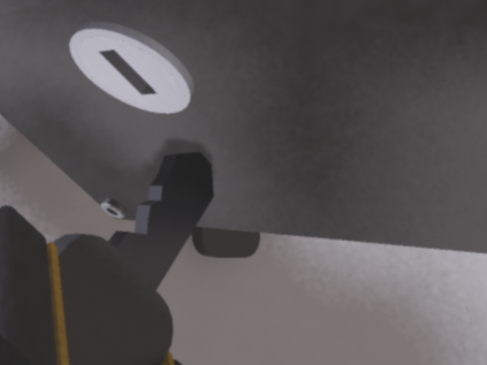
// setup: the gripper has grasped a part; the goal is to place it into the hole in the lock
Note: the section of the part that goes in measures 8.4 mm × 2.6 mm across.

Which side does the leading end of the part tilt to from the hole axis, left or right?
right
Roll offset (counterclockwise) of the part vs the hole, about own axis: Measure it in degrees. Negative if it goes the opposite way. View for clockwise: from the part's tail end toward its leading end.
3
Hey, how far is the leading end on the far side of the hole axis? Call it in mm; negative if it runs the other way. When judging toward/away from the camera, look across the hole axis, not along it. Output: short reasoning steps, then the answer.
Leading end at (199, 158), hole at (128, 72)
Gap along the axis ≈ 1.9 mm
Pushed straight in, it lands at (205, 147)
Its miss has a component of 29.6 px away from the camera
Scale that way ≈ 3.3 px/mm
Offset = 29.6 / 3.3 = 9.0 mm
Answer: 9.0
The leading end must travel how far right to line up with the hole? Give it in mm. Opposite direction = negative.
-13.4
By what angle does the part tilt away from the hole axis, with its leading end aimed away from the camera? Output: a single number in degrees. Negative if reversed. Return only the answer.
3
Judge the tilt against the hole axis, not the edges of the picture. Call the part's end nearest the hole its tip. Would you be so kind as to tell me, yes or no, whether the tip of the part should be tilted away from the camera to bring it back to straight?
No
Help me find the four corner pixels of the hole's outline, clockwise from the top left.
(98, 51), (114, 49), (158, 93), (141, 94)
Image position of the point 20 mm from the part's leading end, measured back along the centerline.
(123, 278)
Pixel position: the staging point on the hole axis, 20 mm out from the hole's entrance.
(55, 201)
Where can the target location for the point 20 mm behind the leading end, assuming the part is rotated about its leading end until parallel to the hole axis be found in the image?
(134, 288)
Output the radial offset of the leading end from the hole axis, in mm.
16.2
